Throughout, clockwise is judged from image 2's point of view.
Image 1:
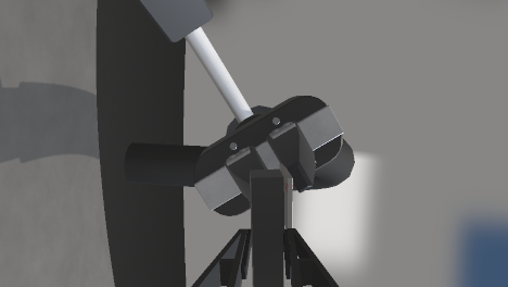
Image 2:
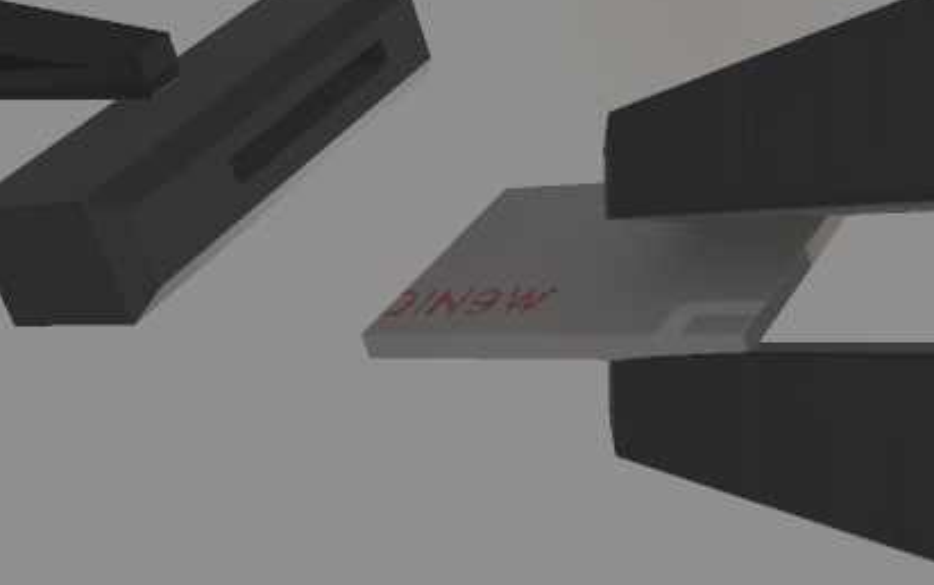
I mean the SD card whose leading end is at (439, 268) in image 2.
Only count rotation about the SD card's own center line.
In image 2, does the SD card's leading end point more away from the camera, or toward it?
away
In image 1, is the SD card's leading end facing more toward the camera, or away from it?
toward
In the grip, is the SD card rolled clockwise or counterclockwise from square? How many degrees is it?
30° counterclockwise
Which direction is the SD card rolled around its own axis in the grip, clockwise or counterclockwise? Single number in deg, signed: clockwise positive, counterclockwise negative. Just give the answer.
-30
